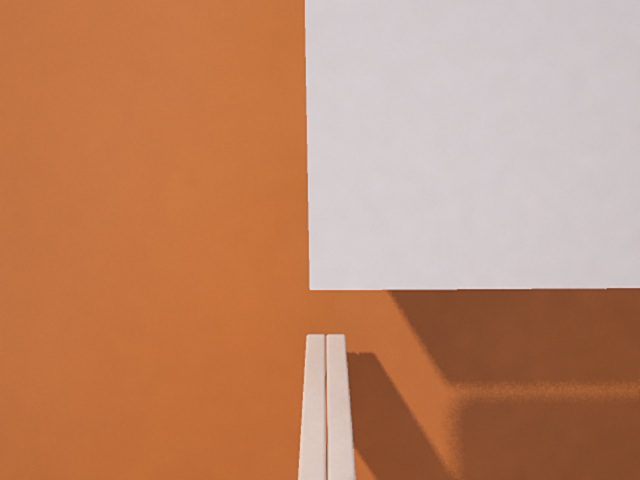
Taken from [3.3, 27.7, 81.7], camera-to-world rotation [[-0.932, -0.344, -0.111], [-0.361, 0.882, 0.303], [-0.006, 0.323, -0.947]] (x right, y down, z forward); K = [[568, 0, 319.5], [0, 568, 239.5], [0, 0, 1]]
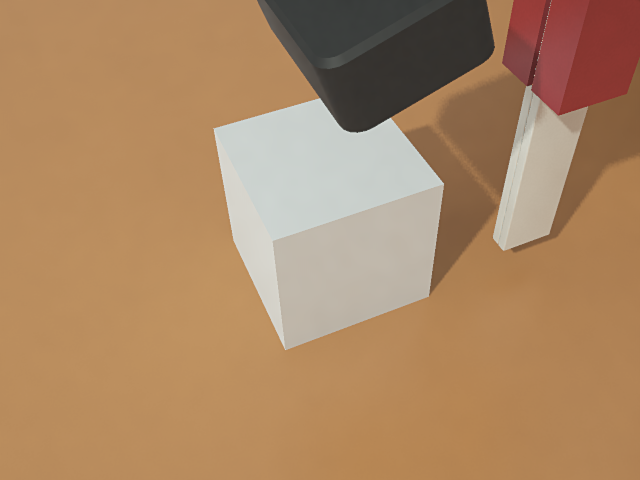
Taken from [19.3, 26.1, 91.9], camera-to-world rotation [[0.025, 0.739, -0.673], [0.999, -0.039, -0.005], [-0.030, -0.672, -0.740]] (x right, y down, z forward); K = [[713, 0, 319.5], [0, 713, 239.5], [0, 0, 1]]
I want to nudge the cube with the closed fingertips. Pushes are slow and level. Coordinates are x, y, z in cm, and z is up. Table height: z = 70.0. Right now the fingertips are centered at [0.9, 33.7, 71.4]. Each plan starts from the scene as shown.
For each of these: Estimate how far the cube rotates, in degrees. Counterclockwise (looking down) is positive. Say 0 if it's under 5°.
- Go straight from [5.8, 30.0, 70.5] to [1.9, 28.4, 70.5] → 6
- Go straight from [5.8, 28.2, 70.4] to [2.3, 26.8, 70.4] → 0
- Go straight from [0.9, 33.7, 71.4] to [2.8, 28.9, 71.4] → -20
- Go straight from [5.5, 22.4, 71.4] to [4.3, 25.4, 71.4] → 18
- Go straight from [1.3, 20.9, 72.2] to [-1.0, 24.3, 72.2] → -29
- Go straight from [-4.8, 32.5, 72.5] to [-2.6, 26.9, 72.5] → 19
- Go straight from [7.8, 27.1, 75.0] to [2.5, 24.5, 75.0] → -18
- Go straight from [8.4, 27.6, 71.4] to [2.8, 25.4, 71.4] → -6
